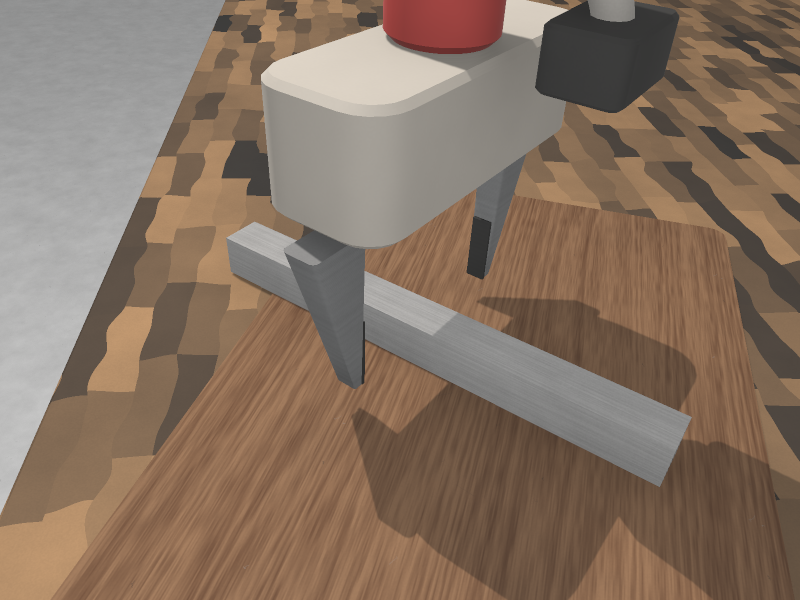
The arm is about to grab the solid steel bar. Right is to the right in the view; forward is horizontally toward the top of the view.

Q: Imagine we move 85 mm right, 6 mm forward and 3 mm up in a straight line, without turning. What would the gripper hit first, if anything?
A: The solid steel bar
